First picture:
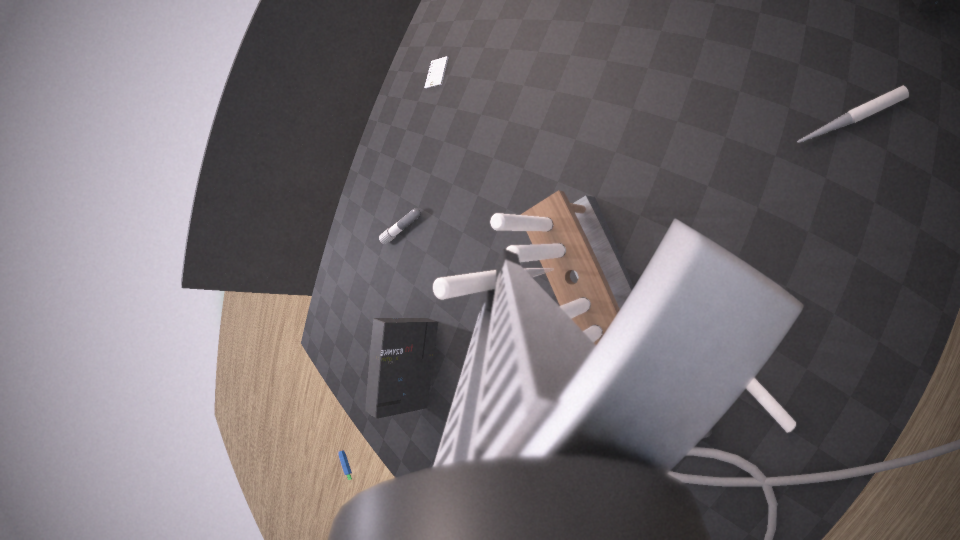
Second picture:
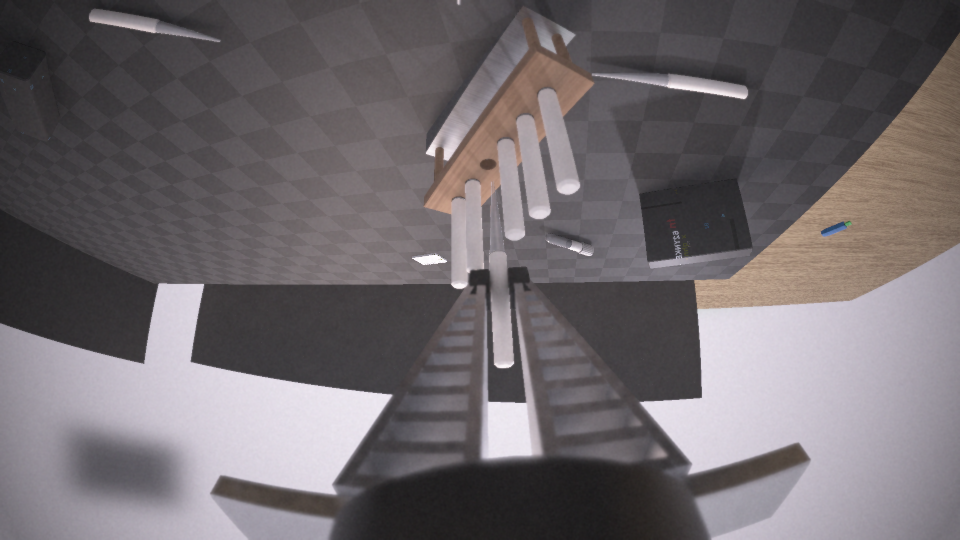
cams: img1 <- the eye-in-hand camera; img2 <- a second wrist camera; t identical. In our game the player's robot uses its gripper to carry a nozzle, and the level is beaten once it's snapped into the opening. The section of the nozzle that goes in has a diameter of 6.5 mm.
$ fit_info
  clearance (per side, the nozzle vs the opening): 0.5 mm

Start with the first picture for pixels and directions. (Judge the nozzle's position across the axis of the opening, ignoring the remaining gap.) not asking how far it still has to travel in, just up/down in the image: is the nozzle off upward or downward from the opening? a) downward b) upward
b
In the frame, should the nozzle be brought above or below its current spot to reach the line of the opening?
Below
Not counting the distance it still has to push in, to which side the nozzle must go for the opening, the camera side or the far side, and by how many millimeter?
To the camera side, 8 mm.
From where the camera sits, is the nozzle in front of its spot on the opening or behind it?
behind
